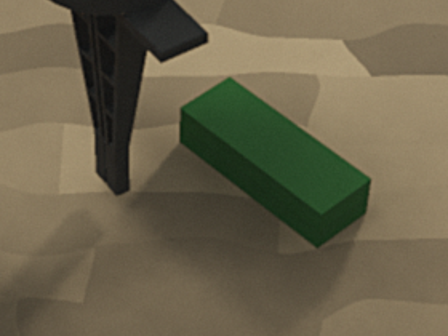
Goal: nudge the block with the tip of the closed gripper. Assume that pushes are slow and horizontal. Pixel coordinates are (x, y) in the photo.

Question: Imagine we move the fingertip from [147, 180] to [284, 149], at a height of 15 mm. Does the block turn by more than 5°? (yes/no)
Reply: yes
